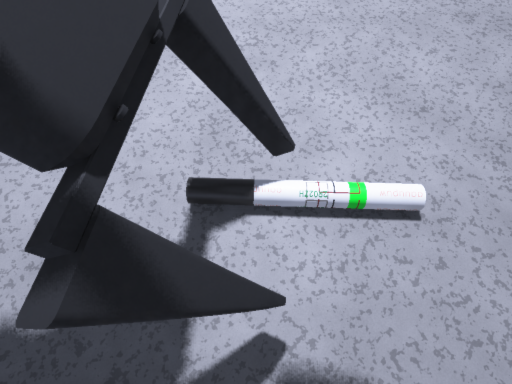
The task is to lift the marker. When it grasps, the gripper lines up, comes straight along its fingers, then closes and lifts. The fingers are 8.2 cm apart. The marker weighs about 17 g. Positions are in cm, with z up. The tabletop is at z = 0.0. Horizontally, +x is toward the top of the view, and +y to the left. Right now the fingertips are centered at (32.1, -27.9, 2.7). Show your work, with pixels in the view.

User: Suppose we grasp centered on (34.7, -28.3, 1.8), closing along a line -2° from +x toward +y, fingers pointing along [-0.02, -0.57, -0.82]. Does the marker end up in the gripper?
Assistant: Open fingertips: (284, 250) and (283, 131)
Their height above the table: 1.8 cm
Way in: clear.
The fingers overlap it by 0.3 cm from their tips.
They meet a corner or a slope.
That's too steep for friction to hold.
Answer: No
